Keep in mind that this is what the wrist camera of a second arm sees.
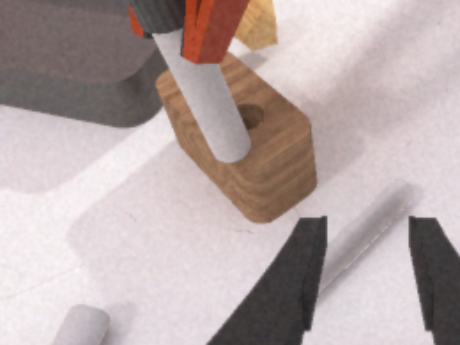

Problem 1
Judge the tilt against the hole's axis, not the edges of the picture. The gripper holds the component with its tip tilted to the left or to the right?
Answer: The tip is tilted to the right.
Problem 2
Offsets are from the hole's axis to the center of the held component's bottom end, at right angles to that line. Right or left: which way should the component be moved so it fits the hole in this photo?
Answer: right
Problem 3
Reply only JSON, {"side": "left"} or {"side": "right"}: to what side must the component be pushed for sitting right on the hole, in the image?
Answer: {"side": "right"}
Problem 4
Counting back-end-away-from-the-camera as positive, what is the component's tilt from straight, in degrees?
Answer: 3 degrees
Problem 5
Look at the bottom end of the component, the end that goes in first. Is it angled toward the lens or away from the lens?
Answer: toward
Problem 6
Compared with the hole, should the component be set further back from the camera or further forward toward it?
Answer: Further back
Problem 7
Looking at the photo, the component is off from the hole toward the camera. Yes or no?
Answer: Yes
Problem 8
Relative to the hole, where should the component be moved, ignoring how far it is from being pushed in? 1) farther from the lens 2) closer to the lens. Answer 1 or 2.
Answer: 1
